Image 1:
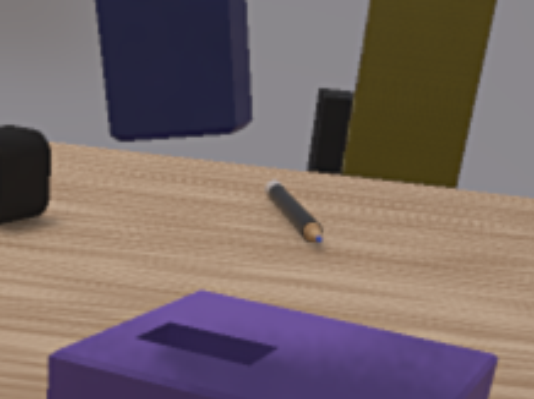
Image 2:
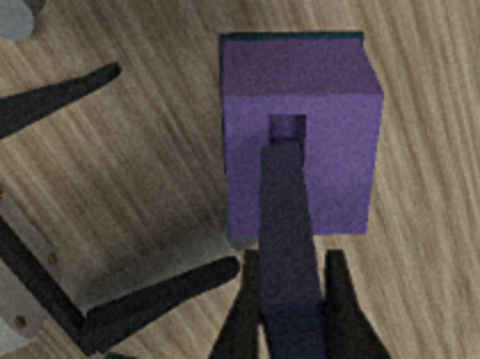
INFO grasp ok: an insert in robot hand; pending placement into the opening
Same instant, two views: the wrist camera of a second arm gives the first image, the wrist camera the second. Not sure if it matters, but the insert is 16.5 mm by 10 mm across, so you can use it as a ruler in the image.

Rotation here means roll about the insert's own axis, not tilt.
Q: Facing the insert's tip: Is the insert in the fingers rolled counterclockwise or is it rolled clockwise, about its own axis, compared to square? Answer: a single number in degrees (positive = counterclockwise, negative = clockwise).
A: -11
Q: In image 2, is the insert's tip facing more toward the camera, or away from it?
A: away
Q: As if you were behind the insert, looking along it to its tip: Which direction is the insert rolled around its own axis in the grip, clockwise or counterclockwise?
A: counterclockwise
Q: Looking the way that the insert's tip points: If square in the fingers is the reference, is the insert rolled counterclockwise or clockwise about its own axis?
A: counterclockwise
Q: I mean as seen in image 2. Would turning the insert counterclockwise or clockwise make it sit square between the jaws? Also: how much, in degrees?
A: clockwise, 11°
